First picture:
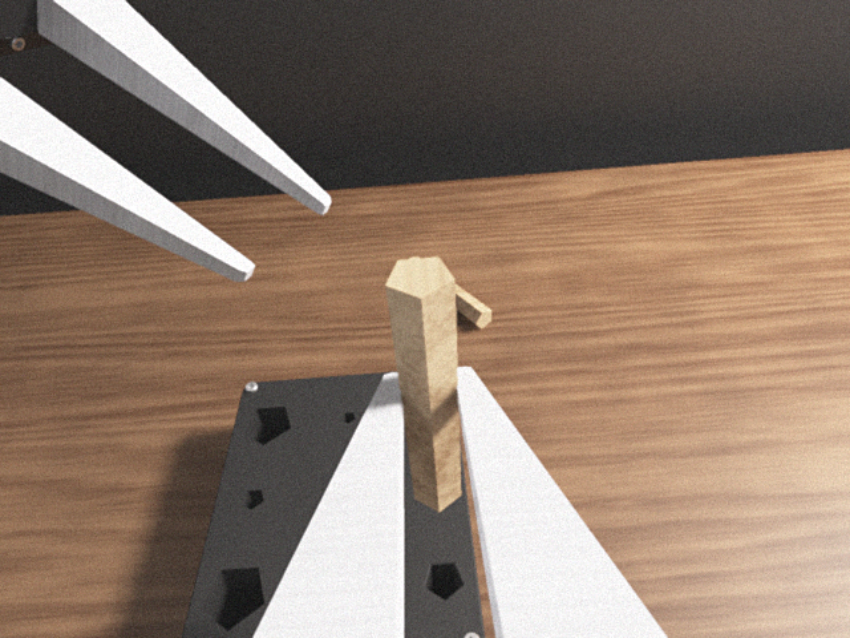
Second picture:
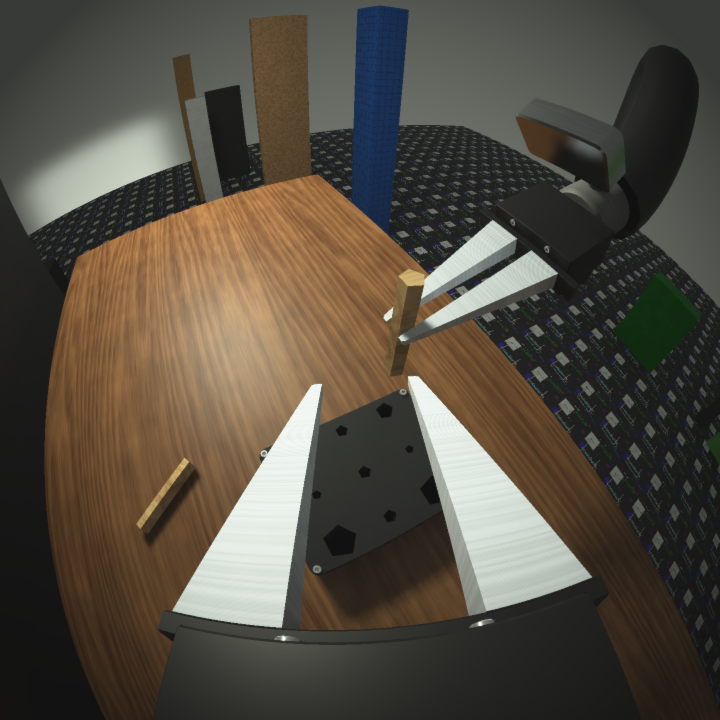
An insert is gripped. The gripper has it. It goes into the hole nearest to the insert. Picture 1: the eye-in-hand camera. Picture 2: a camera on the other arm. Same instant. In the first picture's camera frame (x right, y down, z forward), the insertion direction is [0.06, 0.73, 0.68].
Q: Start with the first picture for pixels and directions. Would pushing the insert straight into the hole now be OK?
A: Yes. It's lined up and straight, so guide it straight in.
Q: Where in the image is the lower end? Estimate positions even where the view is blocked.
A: (437, 490)
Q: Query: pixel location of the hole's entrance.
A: (443, 579)
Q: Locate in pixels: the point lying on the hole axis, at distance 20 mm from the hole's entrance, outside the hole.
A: (441, 557)
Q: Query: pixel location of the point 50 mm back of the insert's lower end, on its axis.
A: (429, 388)
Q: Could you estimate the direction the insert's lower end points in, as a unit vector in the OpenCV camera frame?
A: [0.07, 0.73, 0.68]
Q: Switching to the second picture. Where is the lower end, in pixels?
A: (393, 368)
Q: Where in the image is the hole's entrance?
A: (385, 410)
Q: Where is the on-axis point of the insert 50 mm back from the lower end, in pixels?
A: (403, 323)
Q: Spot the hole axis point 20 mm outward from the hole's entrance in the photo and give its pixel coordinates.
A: (387, 400)
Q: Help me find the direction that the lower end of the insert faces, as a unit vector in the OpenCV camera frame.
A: [-0.04, 0.59, 0.81]
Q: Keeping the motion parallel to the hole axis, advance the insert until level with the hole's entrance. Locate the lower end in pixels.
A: (385, 410)
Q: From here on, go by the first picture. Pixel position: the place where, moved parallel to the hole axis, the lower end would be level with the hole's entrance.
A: (443, 579)
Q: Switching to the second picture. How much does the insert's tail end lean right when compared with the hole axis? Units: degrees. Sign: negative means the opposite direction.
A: 0.4
